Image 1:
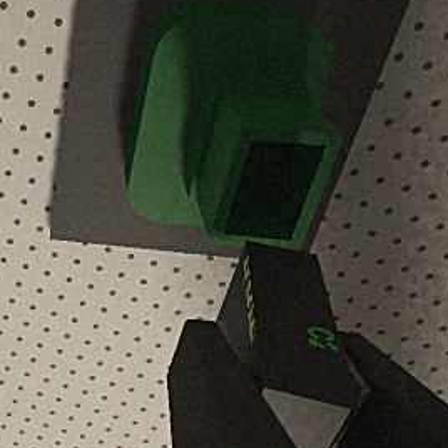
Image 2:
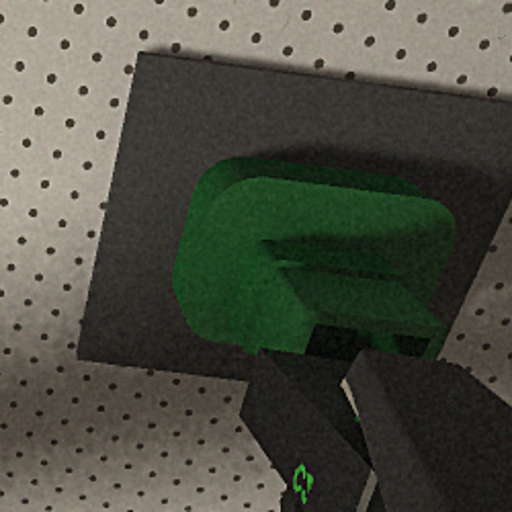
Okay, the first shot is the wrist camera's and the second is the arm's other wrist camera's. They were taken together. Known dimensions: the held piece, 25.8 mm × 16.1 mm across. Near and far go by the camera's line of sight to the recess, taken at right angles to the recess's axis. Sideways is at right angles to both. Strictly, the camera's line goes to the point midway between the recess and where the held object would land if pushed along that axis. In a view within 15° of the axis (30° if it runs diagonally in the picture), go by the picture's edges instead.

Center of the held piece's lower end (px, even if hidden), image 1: (262, 288)
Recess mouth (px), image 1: (271, 192)
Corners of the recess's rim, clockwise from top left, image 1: (251, 140), (326, 145), (290, 240), (223, 234)
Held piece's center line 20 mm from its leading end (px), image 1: (269, 334)
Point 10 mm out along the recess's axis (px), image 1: (281, 210)
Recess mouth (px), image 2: (359, 363)
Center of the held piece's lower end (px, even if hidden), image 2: (305, 389)
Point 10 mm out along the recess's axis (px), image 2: (376, 385)
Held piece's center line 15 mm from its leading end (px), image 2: (333, 419)
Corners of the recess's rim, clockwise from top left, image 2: (315, 323), (431, 338), (402, 402), (291, 387)
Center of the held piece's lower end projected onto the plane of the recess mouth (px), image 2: (282, 351)
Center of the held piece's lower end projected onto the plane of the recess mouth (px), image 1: (248, 253)

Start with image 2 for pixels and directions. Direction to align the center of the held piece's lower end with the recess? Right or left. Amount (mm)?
13 mm right

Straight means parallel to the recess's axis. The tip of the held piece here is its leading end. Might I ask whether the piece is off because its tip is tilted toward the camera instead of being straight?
No

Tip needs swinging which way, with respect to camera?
Toward the camera.

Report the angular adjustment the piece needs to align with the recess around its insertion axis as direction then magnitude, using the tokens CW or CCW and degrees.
CCW 2.2

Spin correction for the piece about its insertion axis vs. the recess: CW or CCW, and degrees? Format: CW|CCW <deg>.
CCW 2.2

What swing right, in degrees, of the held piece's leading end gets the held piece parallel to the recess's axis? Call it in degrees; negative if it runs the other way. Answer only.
6.6

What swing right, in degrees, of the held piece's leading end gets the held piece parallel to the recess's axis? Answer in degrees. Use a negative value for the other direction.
6.6

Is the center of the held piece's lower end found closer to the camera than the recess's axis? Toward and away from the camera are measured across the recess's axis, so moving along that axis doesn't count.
Yes

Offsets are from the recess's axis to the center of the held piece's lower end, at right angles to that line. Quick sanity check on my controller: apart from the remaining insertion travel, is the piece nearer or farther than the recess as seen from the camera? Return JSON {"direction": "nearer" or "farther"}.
{"direction": "nearer"}

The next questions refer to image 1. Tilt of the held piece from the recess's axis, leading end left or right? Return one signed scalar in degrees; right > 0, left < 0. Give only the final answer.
7.0
